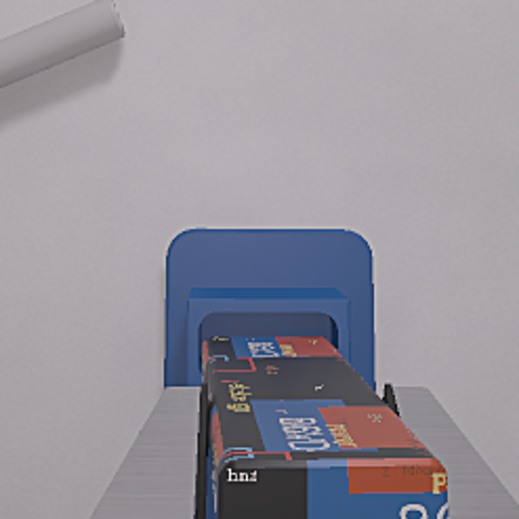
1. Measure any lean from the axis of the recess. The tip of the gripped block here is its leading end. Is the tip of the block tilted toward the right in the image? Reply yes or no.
no
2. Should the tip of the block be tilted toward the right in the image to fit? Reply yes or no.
yes
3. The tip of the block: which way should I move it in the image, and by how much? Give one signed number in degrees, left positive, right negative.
-3°
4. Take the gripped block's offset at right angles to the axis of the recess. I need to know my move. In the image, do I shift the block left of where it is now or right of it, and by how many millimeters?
Right of it, 1 mm
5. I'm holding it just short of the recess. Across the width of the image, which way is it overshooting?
To the left.
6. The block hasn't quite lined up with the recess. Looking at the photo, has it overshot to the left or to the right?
It has overshot to the left.
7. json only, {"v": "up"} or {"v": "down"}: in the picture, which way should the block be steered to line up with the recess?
{"v": "up"}
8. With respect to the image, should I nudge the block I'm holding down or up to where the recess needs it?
up
